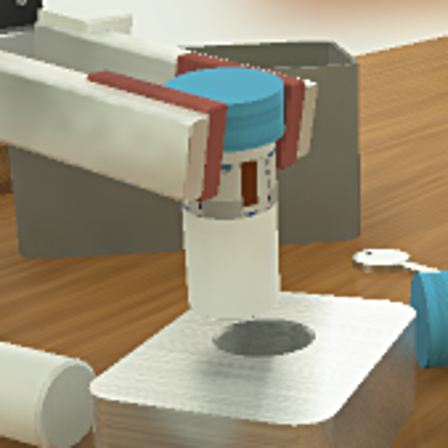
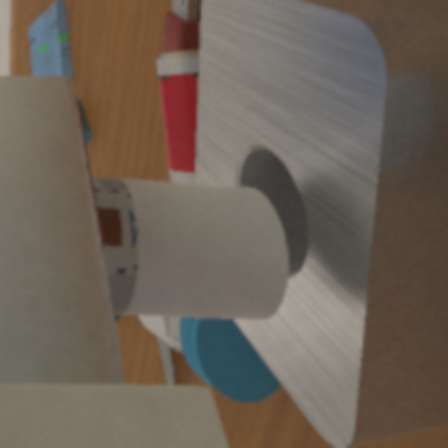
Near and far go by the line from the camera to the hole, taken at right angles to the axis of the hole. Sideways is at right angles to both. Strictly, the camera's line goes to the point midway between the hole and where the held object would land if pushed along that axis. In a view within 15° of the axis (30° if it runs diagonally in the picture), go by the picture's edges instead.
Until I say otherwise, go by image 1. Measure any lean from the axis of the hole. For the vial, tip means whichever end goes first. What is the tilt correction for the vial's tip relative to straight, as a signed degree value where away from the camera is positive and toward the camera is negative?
-9°
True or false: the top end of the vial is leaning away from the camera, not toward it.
False
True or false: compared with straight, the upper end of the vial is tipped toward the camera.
True
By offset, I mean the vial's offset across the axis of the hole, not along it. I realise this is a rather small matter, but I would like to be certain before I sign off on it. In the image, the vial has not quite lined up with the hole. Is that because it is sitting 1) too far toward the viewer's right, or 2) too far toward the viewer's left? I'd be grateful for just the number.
2
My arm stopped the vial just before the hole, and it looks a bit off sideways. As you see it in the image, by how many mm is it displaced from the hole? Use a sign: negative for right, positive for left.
+7.5 mm
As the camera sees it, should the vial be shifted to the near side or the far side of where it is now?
the near side
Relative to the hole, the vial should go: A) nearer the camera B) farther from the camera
A
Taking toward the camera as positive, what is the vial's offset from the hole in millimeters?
-6.5 mm
